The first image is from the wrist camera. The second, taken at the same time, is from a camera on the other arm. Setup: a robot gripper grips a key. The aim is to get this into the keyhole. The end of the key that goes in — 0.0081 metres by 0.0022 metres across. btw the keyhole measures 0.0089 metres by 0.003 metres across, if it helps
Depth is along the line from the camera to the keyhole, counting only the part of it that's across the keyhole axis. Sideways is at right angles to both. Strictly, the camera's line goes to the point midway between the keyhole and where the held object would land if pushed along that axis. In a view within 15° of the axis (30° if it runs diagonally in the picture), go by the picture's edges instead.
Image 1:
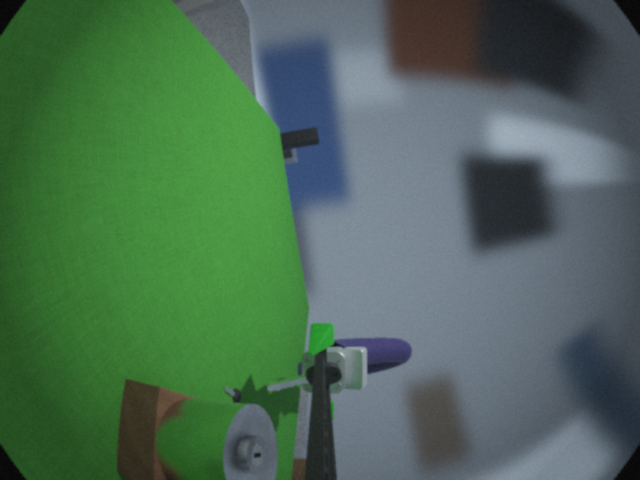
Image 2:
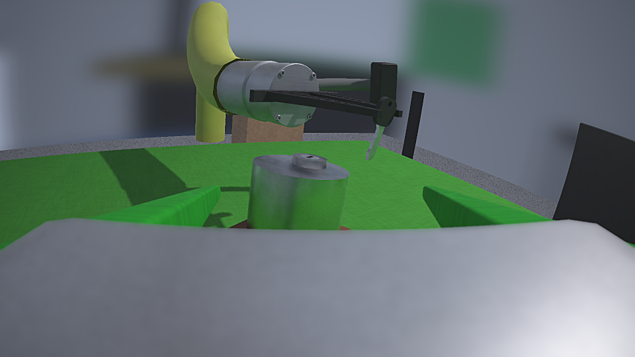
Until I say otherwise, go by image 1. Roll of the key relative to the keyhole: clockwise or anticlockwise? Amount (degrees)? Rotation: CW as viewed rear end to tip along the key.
Can't tell exactly from this view: somewhere between 29° clockwise and 6° anticlockwise. A closer look or another angle would help.
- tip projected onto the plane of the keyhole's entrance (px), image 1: (256, 388)
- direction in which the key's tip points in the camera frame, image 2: [-0.30, 0.90, 0.31]
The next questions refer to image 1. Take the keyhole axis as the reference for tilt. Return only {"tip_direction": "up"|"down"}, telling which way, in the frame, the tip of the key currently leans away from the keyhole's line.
{"tip_direction": "down"}
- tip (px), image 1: (267, 388)
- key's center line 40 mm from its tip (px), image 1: (333, 372)
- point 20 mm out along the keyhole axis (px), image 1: (291, 457)
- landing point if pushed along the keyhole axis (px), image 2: (365, 170)
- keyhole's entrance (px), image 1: (257, 455)
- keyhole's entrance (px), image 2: (309, 156)
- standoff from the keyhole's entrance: 7.2 mm
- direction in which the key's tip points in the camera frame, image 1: [-0.95, 0.31, -0.02]
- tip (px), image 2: (367, 160)
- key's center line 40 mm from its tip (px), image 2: (388, 103)
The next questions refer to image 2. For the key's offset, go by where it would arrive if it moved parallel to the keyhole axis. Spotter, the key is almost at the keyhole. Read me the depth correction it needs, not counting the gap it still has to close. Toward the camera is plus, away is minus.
-13.7 mm
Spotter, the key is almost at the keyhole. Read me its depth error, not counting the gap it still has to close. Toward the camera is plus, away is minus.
+13.7 mm
